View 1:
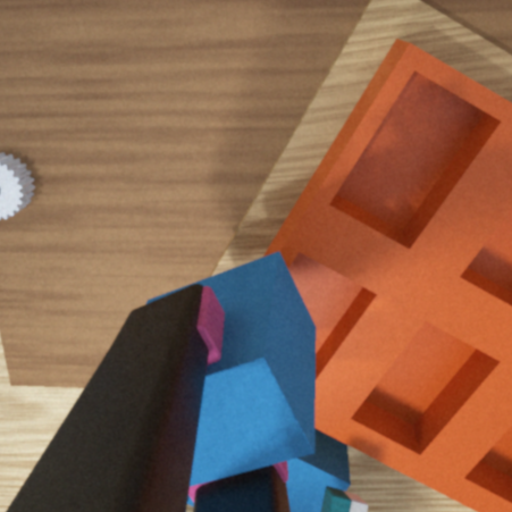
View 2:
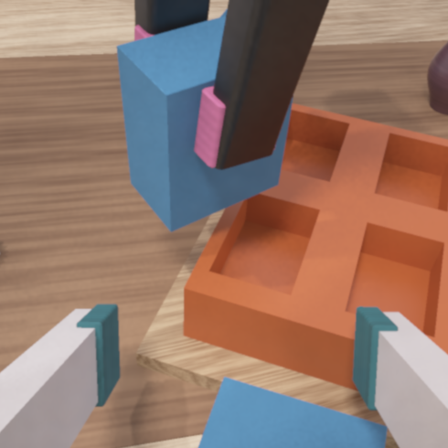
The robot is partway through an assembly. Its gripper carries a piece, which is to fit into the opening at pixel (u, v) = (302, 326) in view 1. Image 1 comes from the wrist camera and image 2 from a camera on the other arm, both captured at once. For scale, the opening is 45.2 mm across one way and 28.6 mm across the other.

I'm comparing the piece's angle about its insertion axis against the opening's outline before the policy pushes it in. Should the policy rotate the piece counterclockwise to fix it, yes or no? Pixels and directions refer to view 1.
Yes.

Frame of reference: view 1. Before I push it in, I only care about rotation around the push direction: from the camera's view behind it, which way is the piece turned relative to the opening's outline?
Clockwise

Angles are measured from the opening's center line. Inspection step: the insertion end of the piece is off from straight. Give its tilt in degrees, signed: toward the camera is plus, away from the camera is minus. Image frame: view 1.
2.9°

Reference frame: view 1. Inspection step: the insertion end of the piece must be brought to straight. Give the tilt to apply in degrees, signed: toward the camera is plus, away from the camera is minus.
-2.9°

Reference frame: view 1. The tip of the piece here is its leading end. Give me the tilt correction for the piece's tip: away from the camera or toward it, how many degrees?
Away from the camera, 2.9°

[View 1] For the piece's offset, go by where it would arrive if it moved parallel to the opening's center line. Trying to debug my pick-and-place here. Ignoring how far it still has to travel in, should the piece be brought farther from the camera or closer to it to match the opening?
Farther

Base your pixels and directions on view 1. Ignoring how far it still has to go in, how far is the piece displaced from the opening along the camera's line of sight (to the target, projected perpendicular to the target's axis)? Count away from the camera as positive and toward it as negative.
-10.5 mm

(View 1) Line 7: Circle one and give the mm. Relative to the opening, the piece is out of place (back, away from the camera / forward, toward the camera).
Forward, toward the camera, 10.5 mm

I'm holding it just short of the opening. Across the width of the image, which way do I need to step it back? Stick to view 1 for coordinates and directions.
To the right.

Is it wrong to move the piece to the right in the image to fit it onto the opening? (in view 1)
No

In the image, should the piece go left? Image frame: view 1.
No
